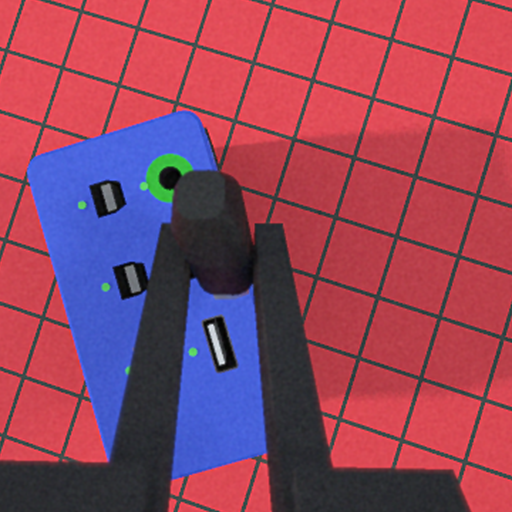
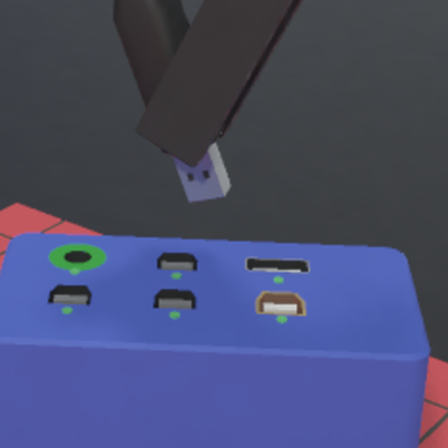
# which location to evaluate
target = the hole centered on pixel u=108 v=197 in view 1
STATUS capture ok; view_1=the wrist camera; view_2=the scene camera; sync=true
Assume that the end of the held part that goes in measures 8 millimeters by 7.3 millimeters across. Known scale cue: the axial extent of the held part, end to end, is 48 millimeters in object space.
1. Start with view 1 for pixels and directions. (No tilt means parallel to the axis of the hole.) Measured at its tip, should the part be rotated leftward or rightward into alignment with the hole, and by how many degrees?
Leftward, 5°

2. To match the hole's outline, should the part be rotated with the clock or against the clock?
against

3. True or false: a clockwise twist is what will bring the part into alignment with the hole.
False

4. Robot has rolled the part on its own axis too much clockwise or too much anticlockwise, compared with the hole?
clockwise

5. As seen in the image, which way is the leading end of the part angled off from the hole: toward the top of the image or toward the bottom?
bottom

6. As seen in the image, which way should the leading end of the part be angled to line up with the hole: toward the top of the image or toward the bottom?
top

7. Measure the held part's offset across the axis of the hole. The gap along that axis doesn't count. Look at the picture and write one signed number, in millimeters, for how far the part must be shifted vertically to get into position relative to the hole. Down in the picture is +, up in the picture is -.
-19.3 mm

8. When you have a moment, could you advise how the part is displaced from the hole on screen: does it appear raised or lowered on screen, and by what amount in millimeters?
Lowered, 19.3 mm

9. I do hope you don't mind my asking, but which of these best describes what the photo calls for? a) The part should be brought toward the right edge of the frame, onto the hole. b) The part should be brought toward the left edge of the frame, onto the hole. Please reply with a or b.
b
